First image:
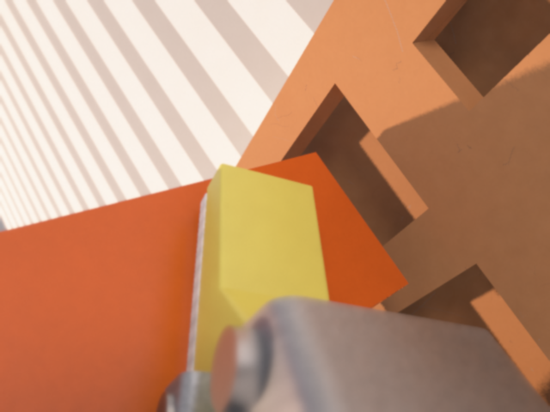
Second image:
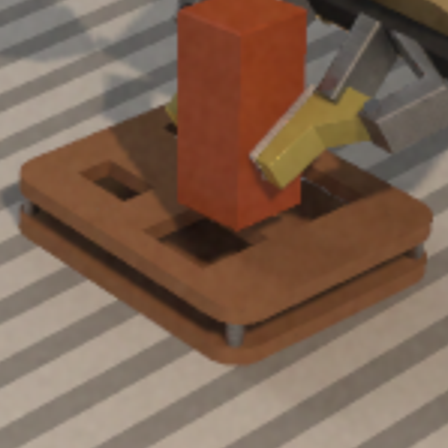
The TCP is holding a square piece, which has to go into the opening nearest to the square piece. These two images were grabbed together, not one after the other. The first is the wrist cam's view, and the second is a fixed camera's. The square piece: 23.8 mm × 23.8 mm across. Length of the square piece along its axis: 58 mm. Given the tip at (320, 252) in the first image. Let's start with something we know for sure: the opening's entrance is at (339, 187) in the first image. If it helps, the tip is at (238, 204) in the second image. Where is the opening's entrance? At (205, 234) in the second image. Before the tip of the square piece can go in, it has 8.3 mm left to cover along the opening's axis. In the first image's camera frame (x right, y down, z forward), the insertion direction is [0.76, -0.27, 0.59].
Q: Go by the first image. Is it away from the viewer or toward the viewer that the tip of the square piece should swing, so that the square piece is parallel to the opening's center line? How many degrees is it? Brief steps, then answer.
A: Tip at (320, 252)
30 mm back along its center line: (164, 322)
If it were straight, that would be at (157, 327)
The difference has a component of 7.7 px toward the viewer
At about 2.82 px/mm, that's 7.7 / 2.82 = 2.7 mm
Its tail end leans asin(2.7 / 30) = 5° that way, so its tip points away from the viewer
Final answer: 5° toward
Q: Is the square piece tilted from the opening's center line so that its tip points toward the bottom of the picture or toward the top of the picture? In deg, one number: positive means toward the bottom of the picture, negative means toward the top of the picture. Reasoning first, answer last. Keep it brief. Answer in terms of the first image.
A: Tip at (320, 252)
30 mm back along its center line: (164, 322)
If it were straight, that would be at (157, 327)
The difference has a component of 3.0 px toward the top of the picture
At about 7.91 px/mm, that's 3.0 / 7.91 = 0.4 mm
Its tail end leans asin(0.4 / 30) = 1° that way, so its tip points toward the bottom of the picture
Final answer: 1
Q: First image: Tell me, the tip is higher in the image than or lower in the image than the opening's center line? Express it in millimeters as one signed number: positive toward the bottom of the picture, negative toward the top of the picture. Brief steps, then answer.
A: Tip at (320, 252), opening at (339, 187)
Gap along the axis ≈ 8.3 mm
Pushed straight in, it lands at (354, 236)
Its miss has a component of 51.4 px toward the bottom of the picture
Scale that way ≈ 5.79 px/mm
Offset = 51.4 / 5.79 = 8.9 mm
Final answer: 8.9
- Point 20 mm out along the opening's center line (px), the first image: (248, 220)
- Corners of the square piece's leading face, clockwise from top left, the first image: (319, 158), (404, 279), (322, 336), (256, 231)
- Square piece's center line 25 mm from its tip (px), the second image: (240, 122)
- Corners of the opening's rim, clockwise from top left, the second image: (141, 230), (207, 201), (269, 238), (202, 269)
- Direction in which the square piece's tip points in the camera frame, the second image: [0.07, 0.85, 0.52]
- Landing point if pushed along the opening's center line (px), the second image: (236, 230)
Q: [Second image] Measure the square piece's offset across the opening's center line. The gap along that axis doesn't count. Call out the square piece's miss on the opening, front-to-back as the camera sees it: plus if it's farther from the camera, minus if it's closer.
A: +3.2 mm
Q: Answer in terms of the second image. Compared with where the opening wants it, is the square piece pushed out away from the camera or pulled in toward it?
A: Pushed out
